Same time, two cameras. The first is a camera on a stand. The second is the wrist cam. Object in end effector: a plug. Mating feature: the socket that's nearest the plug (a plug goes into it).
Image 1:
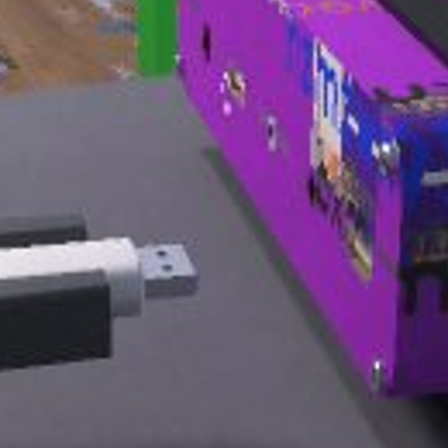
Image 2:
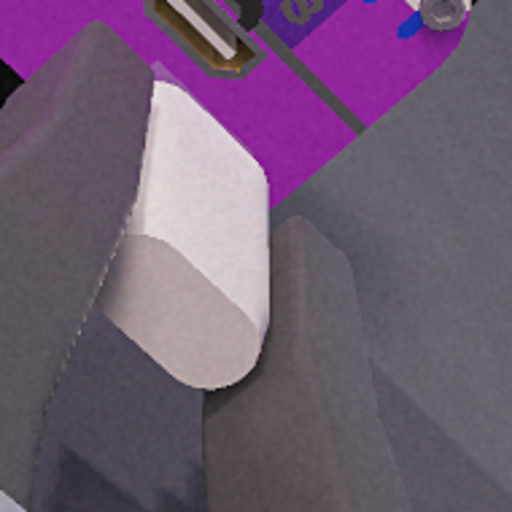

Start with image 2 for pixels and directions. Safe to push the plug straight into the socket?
Yes. It's lined up and straight, so guide it straight in.
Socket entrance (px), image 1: [359, 255]
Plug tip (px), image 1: [190, 271]
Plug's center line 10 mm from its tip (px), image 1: [130, 277]
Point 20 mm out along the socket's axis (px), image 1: [241, 266]
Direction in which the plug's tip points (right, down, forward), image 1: [0.99, -0.10, 0.07]
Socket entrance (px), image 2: [198, 25]
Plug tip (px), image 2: [190, 120]
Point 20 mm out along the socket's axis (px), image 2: [193, 89]
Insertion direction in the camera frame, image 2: [-0.01, -0.43, 0.90]
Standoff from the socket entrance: 28.6 mm
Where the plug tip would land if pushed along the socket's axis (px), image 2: [197, 25]
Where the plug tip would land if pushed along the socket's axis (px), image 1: [358, 255]
